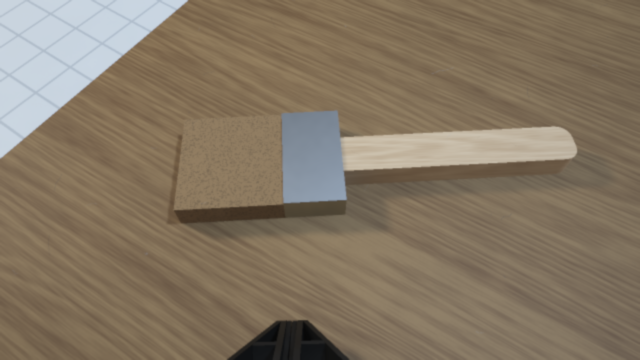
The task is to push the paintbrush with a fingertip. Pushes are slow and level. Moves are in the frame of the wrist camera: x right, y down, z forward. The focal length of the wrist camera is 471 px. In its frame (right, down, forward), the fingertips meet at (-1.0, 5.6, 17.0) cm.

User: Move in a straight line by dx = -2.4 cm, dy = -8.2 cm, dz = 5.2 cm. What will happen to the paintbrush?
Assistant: It slides, and turns clockwise by about 30° (seen from above).
